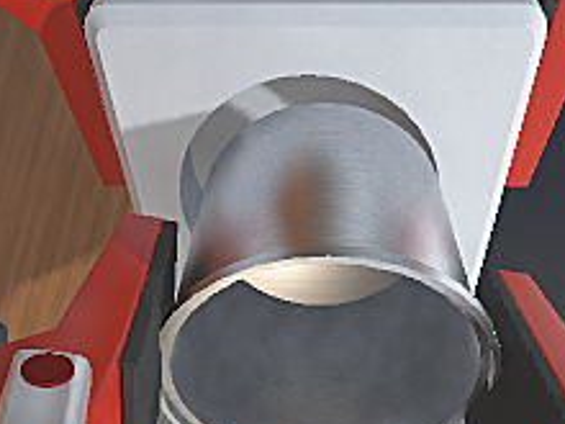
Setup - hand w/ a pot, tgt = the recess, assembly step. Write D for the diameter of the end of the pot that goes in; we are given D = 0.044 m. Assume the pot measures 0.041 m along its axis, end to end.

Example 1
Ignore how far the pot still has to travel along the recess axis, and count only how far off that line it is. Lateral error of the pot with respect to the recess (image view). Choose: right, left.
Right
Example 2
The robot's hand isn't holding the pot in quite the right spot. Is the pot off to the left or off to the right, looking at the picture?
It's off to the right.
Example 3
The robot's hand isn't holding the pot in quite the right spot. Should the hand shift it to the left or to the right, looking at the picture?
It should shift it to the left.
